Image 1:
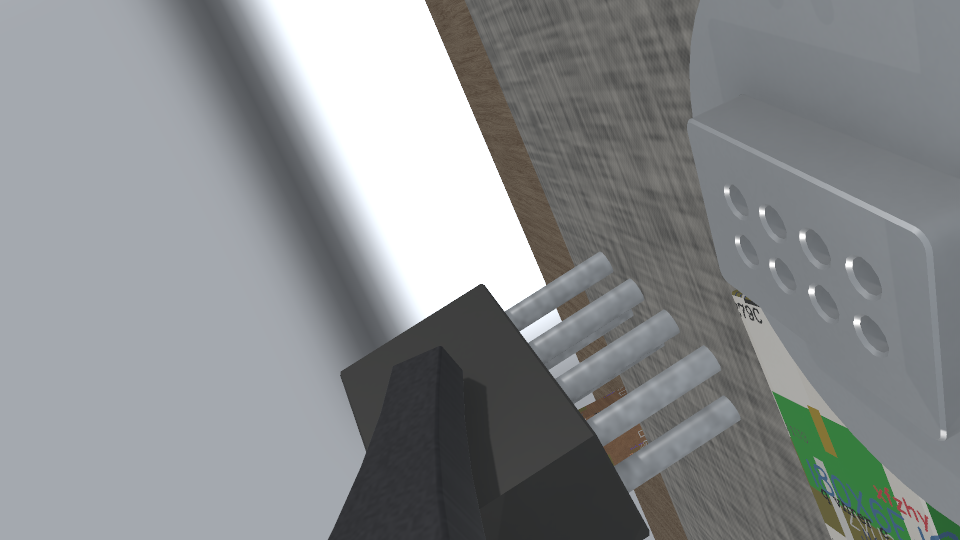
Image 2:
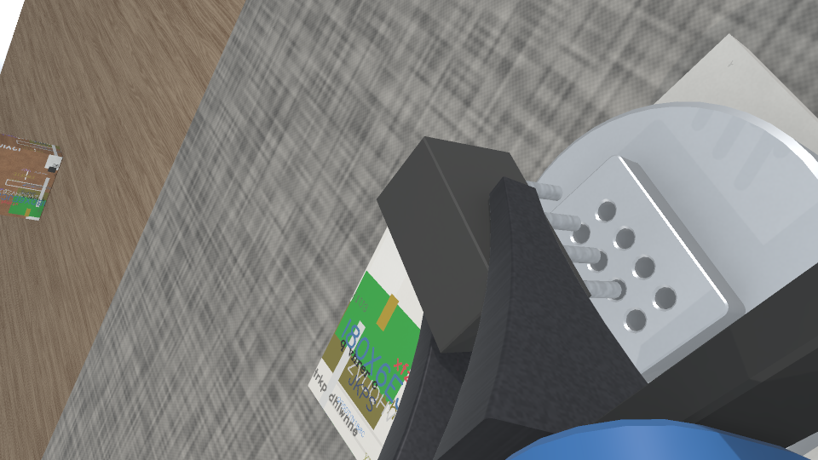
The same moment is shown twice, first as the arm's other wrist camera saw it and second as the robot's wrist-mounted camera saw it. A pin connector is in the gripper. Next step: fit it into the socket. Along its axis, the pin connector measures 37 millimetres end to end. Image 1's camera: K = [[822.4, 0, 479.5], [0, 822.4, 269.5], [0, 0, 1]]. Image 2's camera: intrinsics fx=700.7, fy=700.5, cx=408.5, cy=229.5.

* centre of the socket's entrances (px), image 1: [797, 263]
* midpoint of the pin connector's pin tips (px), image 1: [663, 328]
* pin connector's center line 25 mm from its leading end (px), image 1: [485, 442]
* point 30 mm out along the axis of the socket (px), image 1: [578, 373]
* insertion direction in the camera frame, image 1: [0.90, -0.43, 0.10]
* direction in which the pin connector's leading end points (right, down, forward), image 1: [0.85, -0.53, 0.06]
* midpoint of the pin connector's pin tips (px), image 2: [570, 251]
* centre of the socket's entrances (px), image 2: [619, 263]
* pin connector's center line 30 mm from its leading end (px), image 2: [459, 243]
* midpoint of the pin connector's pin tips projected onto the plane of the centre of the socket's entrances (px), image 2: [619, 263]
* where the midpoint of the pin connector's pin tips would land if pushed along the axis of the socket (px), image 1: [796, 262]
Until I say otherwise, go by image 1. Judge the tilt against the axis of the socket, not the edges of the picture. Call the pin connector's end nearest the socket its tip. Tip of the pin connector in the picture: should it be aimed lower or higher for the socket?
lower
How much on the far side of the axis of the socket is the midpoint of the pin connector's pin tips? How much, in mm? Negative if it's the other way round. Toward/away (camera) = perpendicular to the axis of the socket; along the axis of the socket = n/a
0.1
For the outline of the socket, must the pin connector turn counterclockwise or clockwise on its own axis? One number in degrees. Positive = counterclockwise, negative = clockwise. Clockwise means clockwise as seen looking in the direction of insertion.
2
